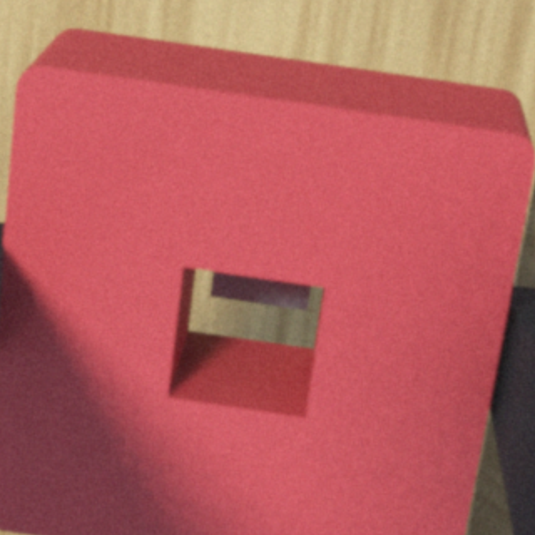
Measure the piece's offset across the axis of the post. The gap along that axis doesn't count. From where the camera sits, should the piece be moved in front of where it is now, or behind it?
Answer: behind
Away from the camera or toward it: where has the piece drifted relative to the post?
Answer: Toward it
